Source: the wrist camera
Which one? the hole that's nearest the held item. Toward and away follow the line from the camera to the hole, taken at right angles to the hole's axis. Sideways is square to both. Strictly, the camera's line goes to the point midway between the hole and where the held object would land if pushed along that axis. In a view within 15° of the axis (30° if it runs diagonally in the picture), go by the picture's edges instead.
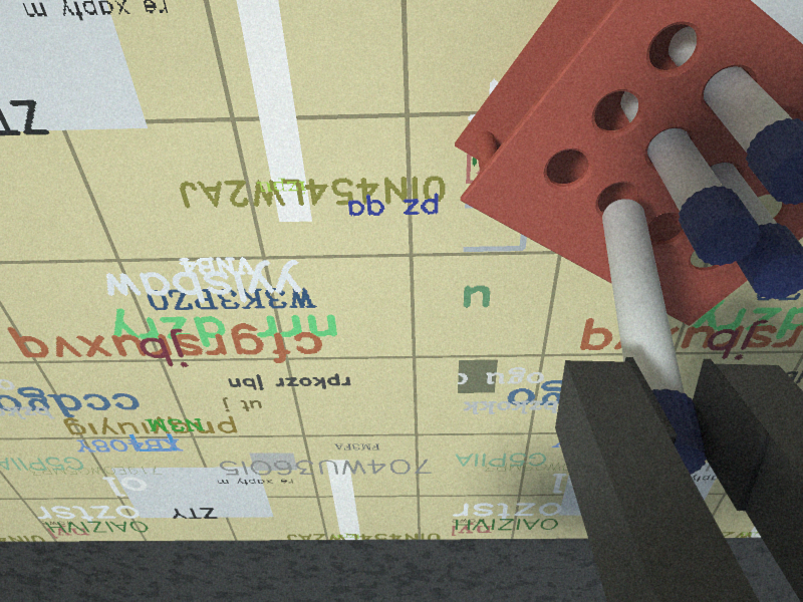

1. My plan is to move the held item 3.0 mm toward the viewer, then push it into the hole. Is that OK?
No. That move goes the wrong way. Tilt the held item's rear end 8° to the right and 2° toward the viewer, pivoting on its tip. Move the held item 3.0 mm away from the viewer. Then slide it straight in.
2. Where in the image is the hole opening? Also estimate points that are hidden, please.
(619, 201)
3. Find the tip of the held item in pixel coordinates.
(622, 213)
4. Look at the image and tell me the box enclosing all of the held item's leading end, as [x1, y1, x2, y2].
[604, 199, 641, 227]
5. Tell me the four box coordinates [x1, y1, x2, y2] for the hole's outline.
[598, 184, 639, 218]
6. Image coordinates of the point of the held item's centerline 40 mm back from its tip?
(650, 363)
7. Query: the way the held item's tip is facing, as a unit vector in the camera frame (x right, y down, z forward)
[0.11, -0.74, 0.67]
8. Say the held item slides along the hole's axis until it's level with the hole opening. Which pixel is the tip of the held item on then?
(613, 192)
